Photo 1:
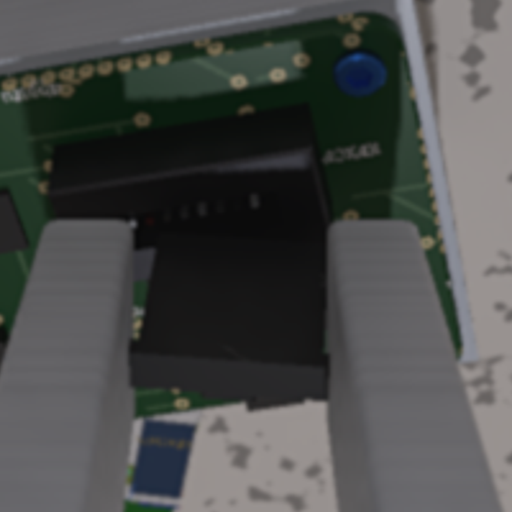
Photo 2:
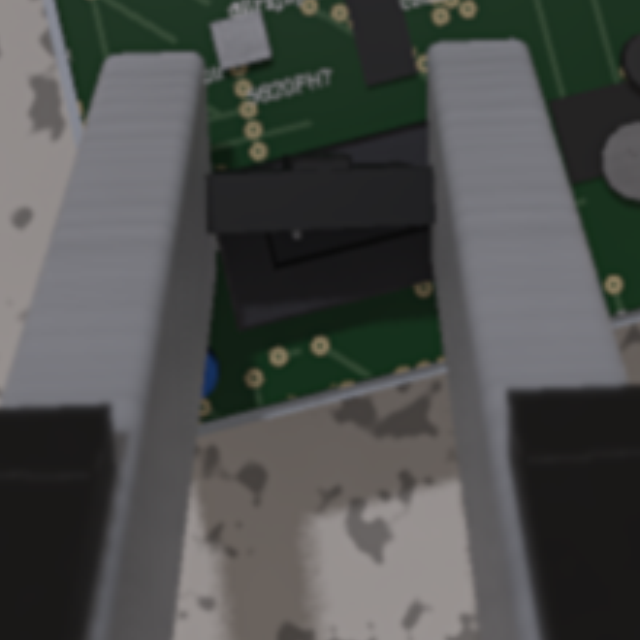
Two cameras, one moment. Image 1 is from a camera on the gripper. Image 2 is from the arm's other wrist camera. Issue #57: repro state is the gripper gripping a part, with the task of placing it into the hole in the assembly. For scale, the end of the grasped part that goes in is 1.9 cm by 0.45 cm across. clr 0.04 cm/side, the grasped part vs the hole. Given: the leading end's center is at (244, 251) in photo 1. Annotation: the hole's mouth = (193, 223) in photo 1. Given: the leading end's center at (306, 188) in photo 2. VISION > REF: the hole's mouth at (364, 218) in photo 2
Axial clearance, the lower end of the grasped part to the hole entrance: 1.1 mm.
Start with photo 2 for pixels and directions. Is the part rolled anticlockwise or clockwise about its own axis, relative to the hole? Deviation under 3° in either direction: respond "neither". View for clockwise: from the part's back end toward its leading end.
clockwise
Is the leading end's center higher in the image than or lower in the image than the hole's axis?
higher
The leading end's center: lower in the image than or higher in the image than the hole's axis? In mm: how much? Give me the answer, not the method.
higher, 2.9 mm
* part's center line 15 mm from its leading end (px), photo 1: (231, 352)
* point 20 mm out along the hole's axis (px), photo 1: (189, 358)
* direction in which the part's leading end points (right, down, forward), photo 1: [0.10, -0.54, 0.83]
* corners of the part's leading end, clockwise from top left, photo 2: (209, 169), (400, 161), (402, 208), (210, 216)
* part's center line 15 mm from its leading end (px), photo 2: (319, 197)
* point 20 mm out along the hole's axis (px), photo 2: (367, 237)
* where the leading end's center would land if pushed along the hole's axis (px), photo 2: (306, 188)
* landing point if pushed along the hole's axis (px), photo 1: (244, 244)
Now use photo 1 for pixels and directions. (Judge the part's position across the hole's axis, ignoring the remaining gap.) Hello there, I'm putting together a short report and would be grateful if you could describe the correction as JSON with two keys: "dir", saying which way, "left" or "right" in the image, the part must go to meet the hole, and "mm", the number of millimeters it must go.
{"dir": "left", "mm": 5.7}
